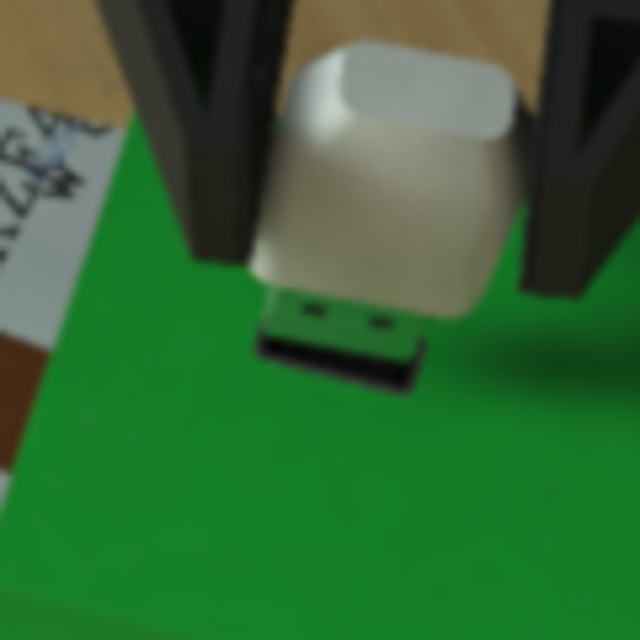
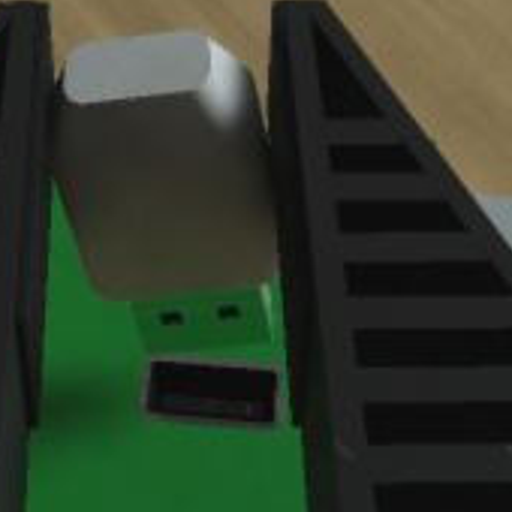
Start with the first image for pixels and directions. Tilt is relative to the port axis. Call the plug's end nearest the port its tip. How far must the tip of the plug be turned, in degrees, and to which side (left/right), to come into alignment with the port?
6 degrees, right
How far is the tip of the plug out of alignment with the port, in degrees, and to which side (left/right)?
6 degrees, left
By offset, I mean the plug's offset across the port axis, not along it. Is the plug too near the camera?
Yes
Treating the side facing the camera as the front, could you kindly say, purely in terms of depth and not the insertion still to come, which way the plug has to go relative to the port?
Toward the back
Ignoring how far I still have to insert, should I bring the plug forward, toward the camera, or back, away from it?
I should bring it back.
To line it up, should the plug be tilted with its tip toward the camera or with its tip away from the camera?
Tilt it 2° with its tip toward the camera.
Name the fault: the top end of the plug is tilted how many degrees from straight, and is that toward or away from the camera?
2 degrees toward the camera
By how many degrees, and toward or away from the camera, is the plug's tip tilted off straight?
2 degrees, away from the camera.
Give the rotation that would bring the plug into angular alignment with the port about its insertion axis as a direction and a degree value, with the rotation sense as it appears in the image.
clockwise 7 deg
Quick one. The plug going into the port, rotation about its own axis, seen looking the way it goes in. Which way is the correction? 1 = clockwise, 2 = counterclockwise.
1
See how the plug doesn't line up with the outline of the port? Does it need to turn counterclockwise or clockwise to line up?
clockwise
